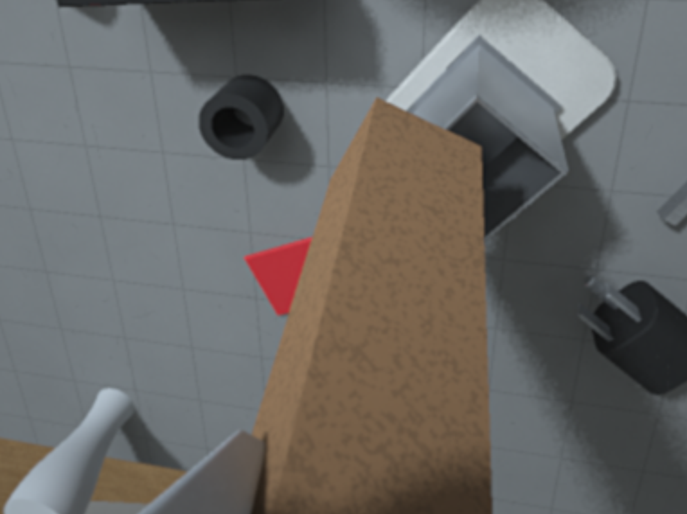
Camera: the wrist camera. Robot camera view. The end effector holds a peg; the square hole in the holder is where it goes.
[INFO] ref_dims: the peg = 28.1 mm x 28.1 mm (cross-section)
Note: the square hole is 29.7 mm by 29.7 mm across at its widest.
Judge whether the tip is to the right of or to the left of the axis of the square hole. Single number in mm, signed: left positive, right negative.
20.1
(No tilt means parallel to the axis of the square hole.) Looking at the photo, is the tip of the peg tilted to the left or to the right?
To the left.
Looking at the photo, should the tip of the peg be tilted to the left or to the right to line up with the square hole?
To the right.
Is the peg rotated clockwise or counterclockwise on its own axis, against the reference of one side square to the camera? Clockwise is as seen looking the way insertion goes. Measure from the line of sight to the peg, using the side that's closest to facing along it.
Clockwise
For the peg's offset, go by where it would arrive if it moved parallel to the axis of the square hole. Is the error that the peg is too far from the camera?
No
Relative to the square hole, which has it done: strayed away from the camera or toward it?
toward
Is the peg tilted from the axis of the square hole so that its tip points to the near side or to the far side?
Near side
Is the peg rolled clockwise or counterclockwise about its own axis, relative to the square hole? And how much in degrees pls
Counterclockwise, 12 degrees
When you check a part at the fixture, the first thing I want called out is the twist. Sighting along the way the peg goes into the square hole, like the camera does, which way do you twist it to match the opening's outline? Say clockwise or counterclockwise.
clockwise
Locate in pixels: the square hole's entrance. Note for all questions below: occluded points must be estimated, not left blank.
[480, 173]
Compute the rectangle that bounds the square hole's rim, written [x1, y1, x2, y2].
[402, 101, 561, 239]
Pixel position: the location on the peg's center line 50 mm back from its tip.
[379, 317]
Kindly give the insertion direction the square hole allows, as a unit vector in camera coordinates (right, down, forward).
[0.19, -0.41, 0.89]
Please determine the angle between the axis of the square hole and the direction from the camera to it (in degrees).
28 degrees
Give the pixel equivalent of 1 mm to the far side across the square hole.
3.3
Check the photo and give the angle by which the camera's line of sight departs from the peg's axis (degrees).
35 degrees
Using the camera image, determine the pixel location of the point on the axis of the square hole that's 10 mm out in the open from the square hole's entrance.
[479, 192]
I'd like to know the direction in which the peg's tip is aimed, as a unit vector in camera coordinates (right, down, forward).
[0.15, -0.52, 0.84]
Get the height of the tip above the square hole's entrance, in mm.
13.6 mm
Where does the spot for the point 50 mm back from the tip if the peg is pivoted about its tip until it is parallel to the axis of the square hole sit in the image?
[369, 290]
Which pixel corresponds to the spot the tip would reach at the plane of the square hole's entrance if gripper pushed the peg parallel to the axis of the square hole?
[408, 140]
